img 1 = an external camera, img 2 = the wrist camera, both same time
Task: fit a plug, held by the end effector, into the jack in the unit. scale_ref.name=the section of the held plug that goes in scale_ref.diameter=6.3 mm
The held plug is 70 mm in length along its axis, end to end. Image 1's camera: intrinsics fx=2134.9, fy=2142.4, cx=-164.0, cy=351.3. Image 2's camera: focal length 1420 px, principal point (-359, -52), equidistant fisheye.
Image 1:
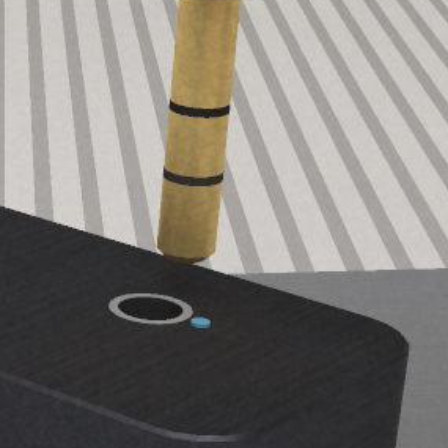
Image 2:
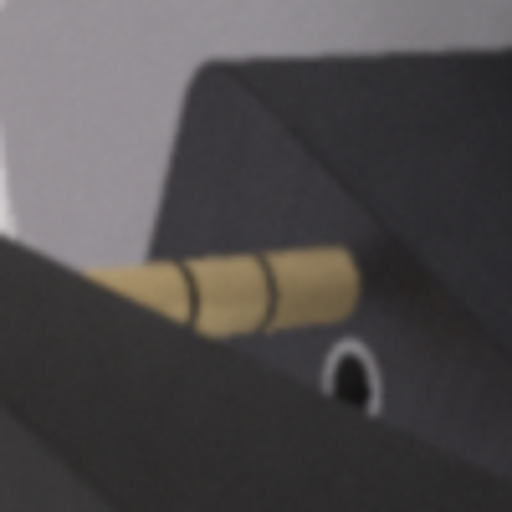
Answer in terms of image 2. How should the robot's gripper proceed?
Move the plug 0.0094 m down in the image and 0.0044 m away from the camera. Then push it straight in.
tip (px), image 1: (185, 256)
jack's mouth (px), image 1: (150, 308)
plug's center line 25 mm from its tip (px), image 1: (206, 30)
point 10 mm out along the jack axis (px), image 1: (158, 218)
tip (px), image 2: (344, 282)
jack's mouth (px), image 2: (351, 388)
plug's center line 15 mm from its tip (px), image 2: (197, 298)
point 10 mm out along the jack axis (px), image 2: (258, 402)
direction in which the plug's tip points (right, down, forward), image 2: [0.99, 0.00, 0.11]
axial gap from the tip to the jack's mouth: 0.0027 m
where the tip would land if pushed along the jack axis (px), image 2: (369, 279)
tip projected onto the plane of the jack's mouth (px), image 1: (183, 279)
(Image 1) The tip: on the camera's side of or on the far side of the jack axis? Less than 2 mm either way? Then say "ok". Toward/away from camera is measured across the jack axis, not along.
far side
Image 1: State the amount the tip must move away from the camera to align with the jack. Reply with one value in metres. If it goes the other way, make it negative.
-0.0099
